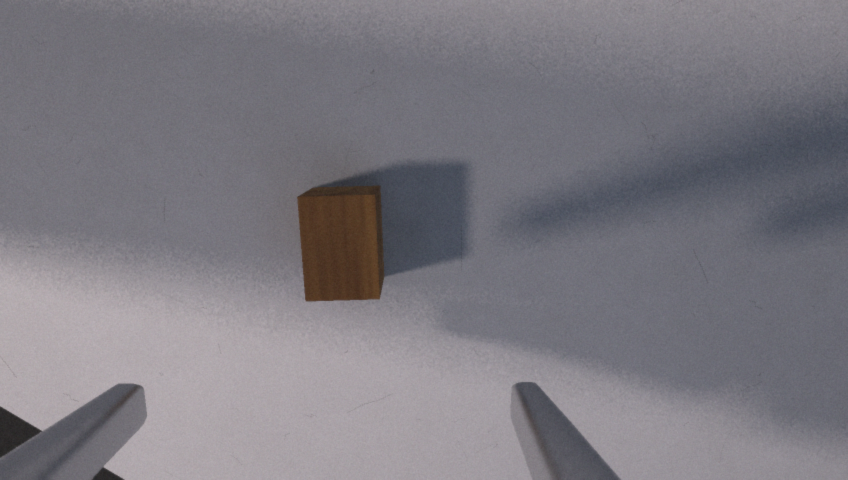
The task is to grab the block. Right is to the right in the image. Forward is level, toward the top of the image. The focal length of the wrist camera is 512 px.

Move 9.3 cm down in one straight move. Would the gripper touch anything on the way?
Yes.
